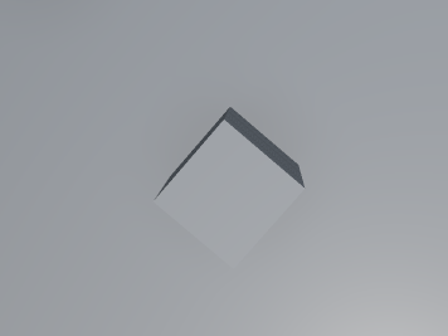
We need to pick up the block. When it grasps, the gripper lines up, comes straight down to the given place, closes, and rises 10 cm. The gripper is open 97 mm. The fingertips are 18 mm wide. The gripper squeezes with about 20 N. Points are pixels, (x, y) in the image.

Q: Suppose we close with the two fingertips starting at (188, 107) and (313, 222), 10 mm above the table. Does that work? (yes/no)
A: yes
